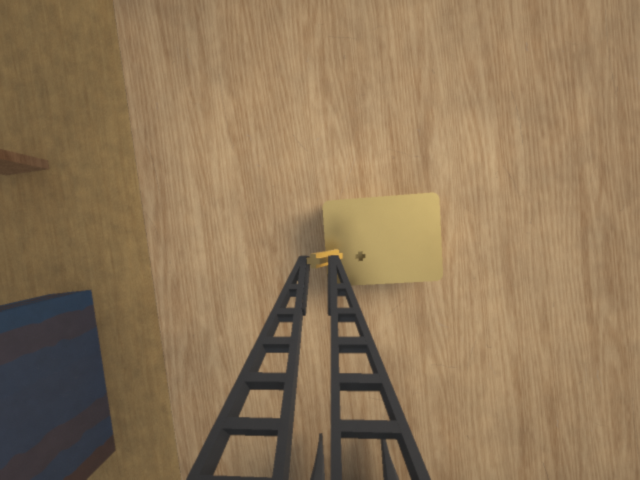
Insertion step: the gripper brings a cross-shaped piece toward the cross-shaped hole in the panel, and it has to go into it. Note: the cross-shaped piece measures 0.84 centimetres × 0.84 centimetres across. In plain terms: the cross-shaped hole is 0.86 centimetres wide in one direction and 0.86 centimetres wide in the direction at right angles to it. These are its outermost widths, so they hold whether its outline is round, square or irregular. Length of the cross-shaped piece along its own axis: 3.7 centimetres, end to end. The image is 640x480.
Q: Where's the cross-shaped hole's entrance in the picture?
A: (360, 256)
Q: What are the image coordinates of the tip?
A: (336, 255)
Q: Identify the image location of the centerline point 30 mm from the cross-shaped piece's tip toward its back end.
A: (318, 259)
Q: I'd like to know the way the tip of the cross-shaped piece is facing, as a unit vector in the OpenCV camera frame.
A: [0.43, -0.03, 0.90]
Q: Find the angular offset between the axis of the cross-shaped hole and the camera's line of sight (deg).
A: 8.4°
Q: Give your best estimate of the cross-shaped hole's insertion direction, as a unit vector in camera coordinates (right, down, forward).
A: [0.07, -0.05, 1.00]
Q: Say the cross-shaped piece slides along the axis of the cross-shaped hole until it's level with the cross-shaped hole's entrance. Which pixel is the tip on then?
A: (336, 250)
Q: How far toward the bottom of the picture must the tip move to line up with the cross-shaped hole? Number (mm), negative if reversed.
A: 4.8
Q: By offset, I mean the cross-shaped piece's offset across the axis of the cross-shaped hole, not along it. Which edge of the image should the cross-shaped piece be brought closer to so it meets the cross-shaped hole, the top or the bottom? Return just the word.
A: bottom
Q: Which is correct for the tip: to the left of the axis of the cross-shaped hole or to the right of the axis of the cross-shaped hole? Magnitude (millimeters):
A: left, 20.6 mm
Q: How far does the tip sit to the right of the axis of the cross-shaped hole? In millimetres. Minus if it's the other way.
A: -20.6
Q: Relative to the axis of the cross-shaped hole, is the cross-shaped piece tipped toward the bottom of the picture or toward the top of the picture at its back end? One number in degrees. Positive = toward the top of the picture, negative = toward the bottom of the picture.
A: 0.7
